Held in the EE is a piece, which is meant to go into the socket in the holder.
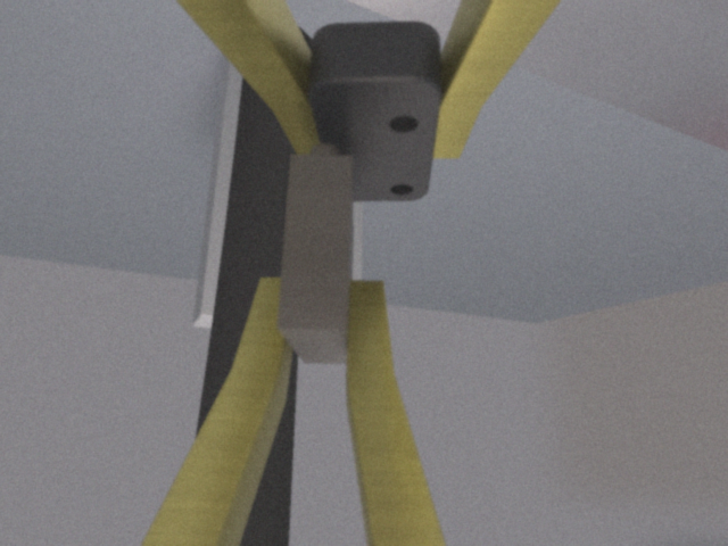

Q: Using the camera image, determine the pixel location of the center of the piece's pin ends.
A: [329, 183]
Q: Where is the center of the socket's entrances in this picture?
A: [402, 161]
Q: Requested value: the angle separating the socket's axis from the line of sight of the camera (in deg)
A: 59
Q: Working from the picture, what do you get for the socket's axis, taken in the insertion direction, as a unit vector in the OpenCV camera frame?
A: [0.02, -0.95, 0.31]
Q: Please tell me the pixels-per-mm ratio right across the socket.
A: 3.5
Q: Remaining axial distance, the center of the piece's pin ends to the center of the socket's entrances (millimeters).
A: 6.8 mm
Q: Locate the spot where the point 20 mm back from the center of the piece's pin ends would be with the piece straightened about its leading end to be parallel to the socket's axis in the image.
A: [325, 249]
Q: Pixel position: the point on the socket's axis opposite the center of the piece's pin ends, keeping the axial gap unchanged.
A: [402, 182]
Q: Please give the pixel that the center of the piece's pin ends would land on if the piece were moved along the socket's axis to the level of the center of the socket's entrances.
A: [330, 161]
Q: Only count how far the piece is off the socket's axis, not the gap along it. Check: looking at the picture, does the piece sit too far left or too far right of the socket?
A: Too far left
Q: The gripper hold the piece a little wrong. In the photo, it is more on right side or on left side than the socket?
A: Left side
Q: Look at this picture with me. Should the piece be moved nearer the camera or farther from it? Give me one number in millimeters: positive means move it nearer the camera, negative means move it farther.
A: +1.5 mm
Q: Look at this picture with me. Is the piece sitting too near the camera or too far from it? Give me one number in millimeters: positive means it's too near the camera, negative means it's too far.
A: -1.5 mm
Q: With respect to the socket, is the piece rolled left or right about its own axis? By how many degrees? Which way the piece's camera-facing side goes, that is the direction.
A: 4° right
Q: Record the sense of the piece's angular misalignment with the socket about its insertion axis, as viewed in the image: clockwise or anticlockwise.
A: clockwise
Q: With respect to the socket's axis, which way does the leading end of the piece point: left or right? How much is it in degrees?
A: 0°
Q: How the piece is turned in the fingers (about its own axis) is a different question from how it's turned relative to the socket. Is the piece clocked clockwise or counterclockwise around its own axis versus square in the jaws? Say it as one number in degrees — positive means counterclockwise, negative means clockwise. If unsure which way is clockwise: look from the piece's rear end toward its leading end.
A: 0
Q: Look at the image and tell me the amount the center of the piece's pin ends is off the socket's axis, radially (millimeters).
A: 20.8
